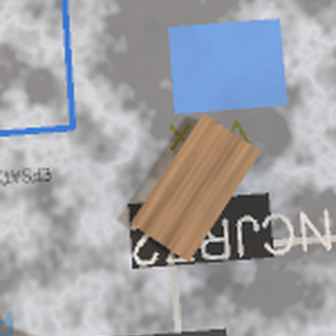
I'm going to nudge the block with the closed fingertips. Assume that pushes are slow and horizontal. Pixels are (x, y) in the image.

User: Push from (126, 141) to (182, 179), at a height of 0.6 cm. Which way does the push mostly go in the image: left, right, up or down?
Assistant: right

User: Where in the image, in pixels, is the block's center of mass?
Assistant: (196, 188)

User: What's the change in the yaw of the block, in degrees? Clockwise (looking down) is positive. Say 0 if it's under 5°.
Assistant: 0
